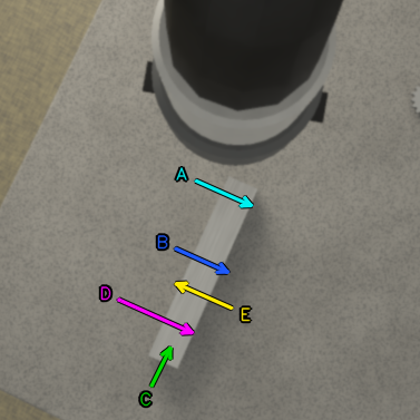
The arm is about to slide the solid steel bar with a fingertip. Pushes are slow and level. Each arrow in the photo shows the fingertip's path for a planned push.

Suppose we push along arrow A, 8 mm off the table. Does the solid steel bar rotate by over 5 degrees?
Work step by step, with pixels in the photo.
The push goes from [196, 180] to [251, 205].
In the photo, it goes mostly right.
The center of mass is at [203, 271].
The push's line passes above the center of mass.
Pushing right, above the center of mass, turns it clockwise.
Answer: Yes
